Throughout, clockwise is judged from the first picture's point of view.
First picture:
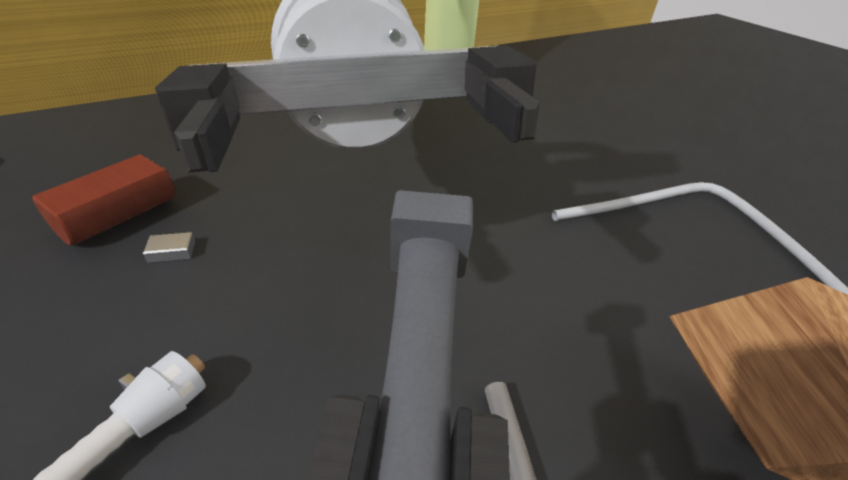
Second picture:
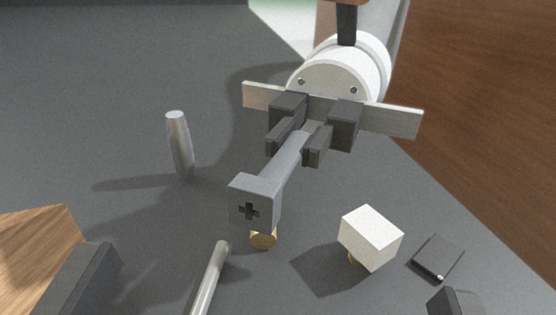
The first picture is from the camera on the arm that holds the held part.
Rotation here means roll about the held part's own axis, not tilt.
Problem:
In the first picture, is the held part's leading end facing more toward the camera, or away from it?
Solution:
Away
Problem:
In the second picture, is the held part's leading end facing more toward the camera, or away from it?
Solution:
Toward
